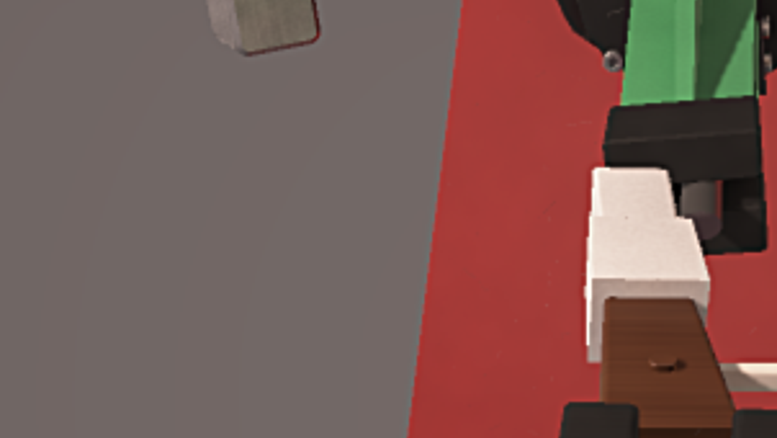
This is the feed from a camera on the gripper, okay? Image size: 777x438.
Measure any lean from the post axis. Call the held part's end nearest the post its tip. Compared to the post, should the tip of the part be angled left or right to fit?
Right.
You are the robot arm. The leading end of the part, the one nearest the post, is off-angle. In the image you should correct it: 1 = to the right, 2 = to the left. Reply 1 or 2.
1
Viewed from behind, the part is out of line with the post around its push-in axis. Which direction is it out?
Clockwise
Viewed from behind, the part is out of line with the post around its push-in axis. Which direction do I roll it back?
Counterclockwise
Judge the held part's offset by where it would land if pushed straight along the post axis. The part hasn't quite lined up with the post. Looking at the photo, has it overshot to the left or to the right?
It has overshot to the left.
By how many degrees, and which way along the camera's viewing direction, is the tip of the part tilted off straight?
3.9° toward the camera
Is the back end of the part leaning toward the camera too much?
No
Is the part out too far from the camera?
No
